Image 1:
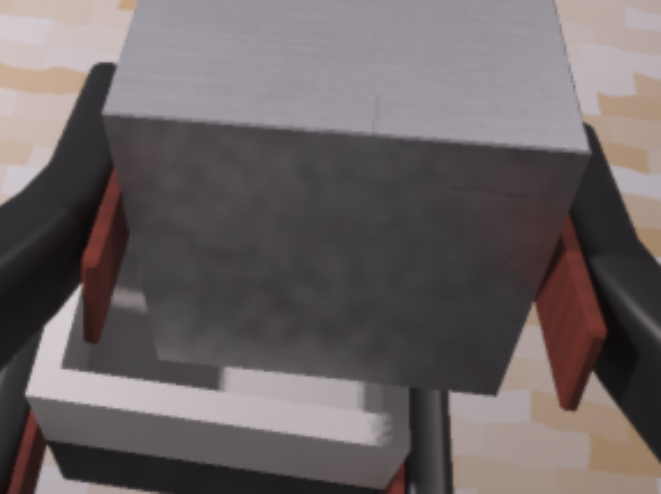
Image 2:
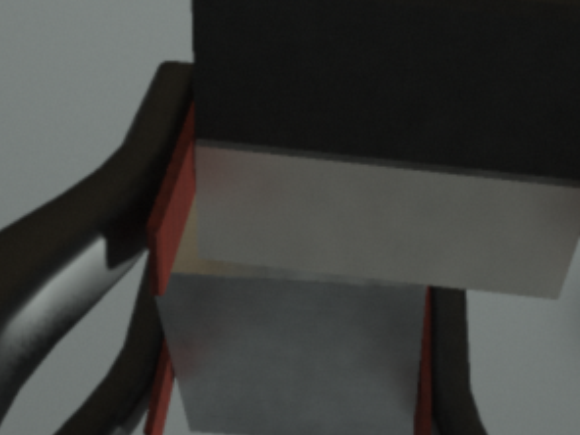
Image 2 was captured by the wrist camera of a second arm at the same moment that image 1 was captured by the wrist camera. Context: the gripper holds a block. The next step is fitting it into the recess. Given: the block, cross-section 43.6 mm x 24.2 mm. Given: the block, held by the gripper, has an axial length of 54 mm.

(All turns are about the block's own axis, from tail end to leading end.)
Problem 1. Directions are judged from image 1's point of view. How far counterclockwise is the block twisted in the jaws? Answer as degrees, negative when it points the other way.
-0.2
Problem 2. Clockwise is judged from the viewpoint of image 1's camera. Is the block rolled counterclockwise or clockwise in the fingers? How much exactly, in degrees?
0.2° clockwise
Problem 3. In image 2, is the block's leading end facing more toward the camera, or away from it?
toward
